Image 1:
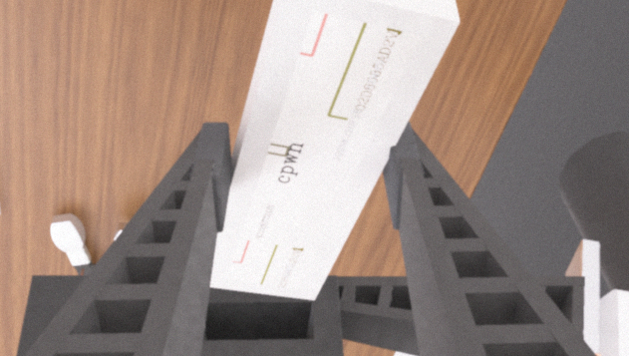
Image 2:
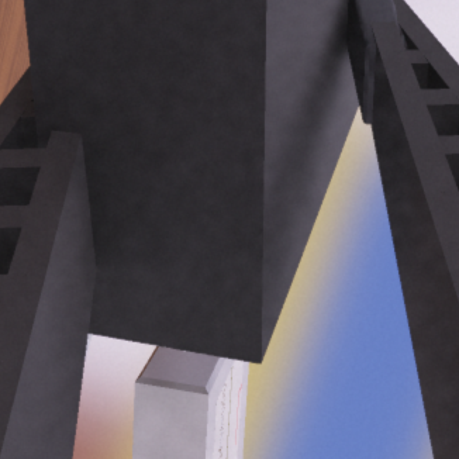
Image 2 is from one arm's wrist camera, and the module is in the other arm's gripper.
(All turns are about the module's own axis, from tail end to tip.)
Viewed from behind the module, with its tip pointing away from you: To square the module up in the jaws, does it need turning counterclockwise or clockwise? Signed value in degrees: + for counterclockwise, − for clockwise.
0.3
